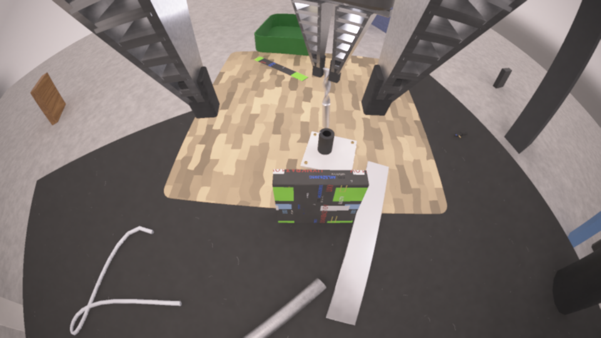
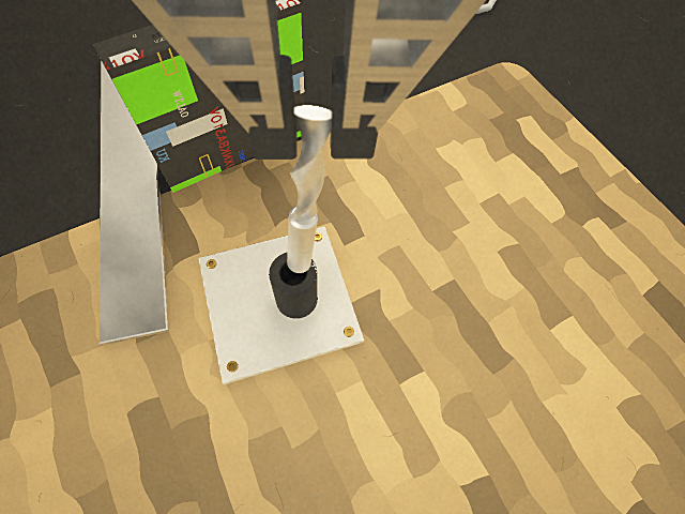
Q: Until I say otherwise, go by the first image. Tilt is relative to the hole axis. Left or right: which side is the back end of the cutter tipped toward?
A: Left
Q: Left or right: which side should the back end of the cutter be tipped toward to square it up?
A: Right
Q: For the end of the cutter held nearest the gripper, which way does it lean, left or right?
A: left
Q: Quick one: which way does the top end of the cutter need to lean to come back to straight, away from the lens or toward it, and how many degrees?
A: Toward the lens, 2°
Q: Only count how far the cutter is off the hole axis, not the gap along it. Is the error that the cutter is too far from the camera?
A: Yes
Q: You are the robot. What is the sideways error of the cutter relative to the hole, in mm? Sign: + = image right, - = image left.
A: -2.3 mm
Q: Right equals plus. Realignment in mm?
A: 2.3 mm
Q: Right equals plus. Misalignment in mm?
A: -2.3 mm
